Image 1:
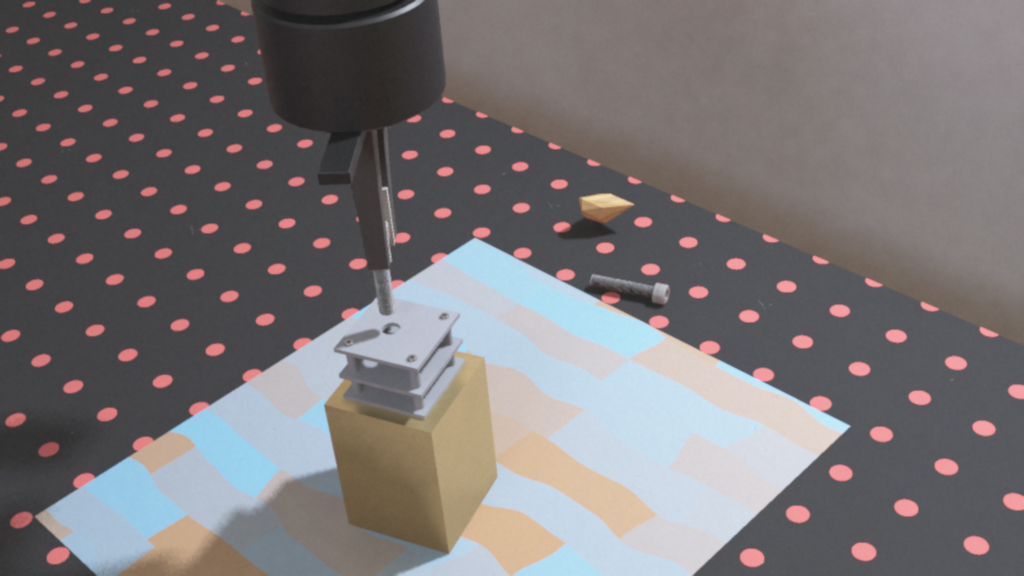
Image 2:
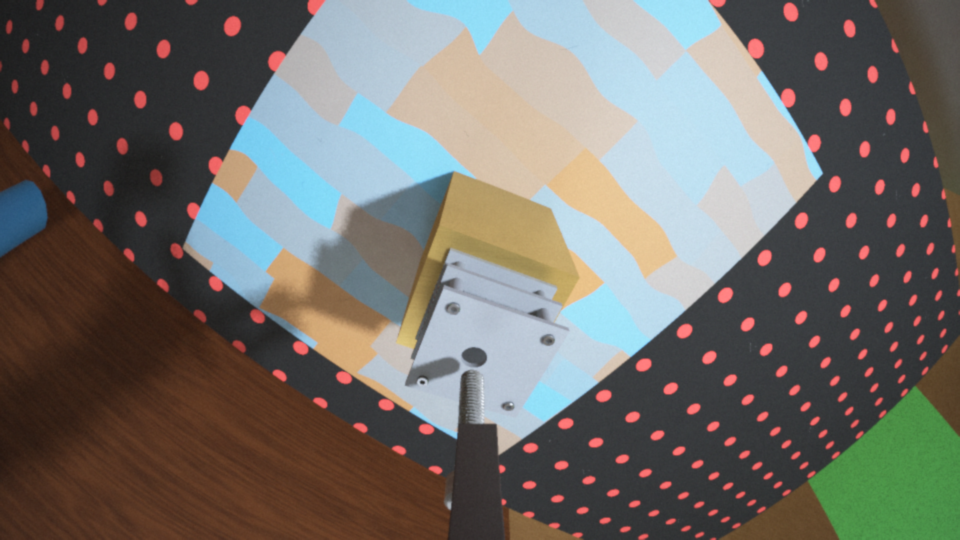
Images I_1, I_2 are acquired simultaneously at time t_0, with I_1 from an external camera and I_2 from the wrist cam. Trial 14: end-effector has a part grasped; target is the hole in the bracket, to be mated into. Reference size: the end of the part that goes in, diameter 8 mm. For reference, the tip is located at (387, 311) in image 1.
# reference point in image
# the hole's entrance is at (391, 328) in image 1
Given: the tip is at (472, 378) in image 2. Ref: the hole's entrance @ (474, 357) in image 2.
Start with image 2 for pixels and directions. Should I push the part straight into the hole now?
Yes. It's lined up and straight, so guide it straight in.
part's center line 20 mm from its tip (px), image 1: (382, 277)
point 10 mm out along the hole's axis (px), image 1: (388, 312)
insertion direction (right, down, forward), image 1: [0.08, 0.80, 0.60]
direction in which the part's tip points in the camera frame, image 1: [0.07, 0.80, 0.59]
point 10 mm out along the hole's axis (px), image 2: (473, 376)
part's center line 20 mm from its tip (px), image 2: (471, 421)
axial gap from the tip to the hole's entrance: 10.8 mm
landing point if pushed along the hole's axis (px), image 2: (473, 357)
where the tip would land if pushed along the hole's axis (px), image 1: (390, 328)
